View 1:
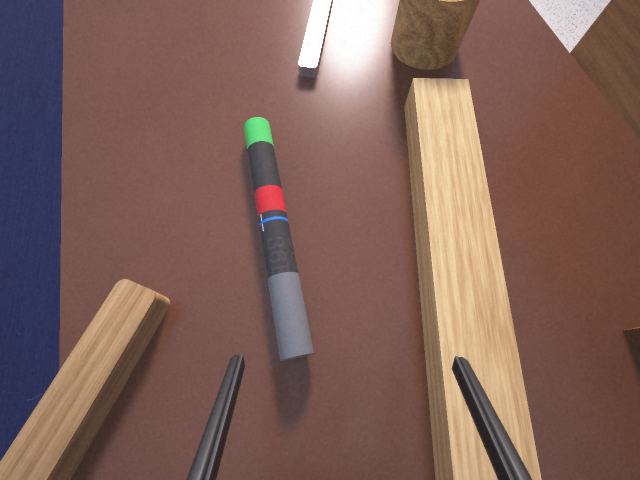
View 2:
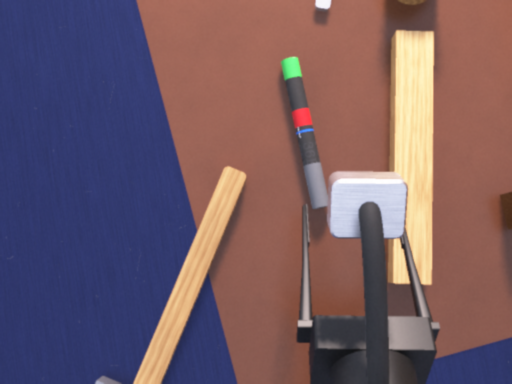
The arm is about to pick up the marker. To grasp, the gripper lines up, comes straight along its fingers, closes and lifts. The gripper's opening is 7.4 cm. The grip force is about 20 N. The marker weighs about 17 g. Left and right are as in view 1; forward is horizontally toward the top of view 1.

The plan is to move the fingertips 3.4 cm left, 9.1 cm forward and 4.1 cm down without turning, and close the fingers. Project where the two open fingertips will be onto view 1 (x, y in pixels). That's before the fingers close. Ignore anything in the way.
(214, 194) and (343, 195)

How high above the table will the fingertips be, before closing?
0.9 cm

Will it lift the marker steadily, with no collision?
Yes.

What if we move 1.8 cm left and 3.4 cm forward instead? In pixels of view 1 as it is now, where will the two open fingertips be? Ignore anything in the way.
(207, 267) and (395, 269)

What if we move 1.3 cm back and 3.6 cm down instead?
(259, 395) and (427, 396)

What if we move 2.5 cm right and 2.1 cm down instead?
(314, 362) and (494, 363)

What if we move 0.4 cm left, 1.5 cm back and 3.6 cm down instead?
(250, 400) and (419, 402)

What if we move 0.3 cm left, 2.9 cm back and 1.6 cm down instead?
(238, 444) and (440, 446)

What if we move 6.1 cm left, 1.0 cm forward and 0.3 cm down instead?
(86, 332) and (283, 334)

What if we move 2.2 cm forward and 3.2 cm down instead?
(262, 312) and (420, 314)
